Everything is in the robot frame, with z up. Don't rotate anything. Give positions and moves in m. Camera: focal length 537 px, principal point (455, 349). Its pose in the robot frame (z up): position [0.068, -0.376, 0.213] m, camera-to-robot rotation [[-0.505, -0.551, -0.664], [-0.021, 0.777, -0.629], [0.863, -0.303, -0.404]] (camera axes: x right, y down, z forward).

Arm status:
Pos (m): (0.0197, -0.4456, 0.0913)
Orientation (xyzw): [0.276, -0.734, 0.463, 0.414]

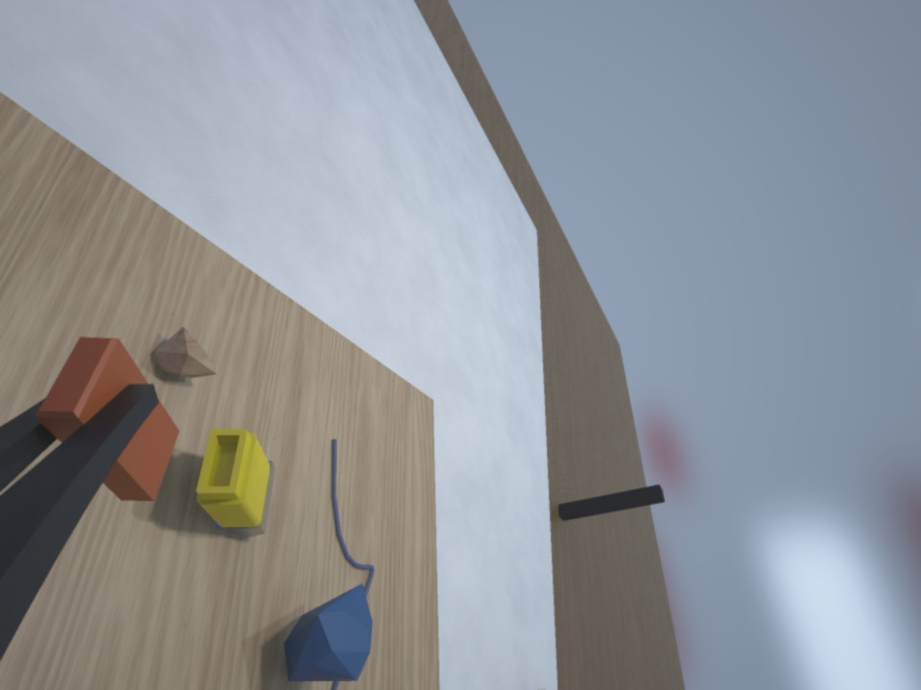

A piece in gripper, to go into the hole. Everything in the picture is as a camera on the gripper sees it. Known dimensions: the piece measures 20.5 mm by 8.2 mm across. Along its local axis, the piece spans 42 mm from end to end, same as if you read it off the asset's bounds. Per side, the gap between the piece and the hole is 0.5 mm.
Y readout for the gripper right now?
-0.4456 m

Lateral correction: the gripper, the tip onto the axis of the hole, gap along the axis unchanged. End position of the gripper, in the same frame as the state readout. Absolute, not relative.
(0.0252, -0.4736, 0.0882)

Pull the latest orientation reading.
[0.276, -0.734, 0.463, 0.414]
